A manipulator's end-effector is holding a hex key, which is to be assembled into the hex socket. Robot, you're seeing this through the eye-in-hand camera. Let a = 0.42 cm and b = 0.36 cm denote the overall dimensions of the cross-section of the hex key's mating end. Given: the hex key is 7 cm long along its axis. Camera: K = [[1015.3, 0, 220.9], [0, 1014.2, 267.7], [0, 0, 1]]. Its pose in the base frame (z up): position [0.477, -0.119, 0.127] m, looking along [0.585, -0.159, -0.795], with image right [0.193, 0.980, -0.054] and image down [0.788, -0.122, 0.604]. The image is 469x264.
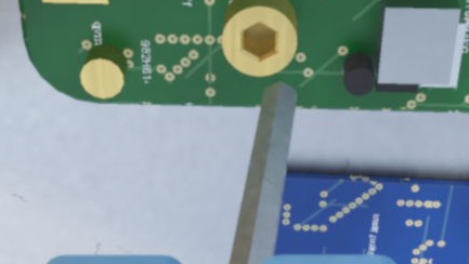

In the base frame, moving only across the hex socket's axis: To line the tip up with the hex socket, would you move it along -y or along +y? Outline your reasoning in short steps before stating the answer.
Move right ≈ -2.7 mm, along [0.20, 0.98, 0.00]
Move farther from the camera ≈ -0.4 mm, along [0.98, -0.20, 0.00]
y: -2.7 × 0.98 + -0.4 × -0.2 = -2.6 mm
Answer: -y
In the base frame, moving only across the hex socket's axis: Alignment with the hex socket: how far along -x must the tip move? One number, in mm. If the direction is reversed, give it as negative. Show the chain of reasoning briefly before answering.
Move right ≈ -2.7 mm, along [0.20, 0.98, 0.00]
Move farther from the camera ≈ -0.4 mm, along [0.98, -0.20, 0.00]
x: -2.7 × 0.2 + -0.4 × 0.98 = -0.9 mm
Answer: 0.9
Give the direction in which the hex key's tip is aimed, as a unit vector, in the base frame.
[0.02, 0.07, -1.00]
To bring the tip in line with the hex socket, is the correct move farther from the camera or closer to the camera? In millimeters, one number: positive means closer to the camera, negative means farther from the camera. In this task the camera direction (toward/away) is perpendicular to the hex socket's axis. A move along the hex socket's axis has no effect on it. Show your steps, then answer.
Tip at (280, 96), hex socket at (259, 42)
Gap along the axis ≈ 13.7 mm
Pushed straight in, it lands at (281, 45)
Its miss has a component of 2.6 px farther from the camera
Scale that way ≈ 7.42 px/mm
Offset = 2.6 / 7.42 = 0.4 mm
Answer: 0.4
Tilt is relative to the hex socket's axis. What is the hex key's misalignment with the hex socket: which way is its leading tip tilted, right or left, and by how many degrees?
Right, 4 degrees
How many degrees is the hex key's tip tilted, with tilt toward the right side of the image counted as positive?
4°
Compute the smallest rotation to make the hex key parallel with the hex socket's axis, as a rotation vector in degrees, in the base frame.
[-4, 1, 0]
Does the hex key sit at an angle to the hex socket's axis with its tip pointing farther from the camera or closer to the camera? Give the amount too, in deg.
0°
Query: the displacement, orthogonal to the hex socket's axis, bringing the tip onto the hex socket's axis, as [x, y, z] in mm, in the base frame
[-0.9, -2.6, 0.0]
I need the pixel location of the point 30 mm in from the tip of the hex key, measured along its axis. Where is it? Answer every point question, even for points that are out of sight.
(253, 248)
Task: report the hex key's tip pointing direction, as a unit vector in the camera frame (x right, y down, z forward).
[0.13, -0.60, 0.79]
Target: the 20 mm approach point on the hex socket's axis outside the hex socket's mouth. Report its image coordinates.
(255, 120)
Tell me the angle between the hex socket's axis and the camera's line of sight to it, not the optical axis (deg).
25°
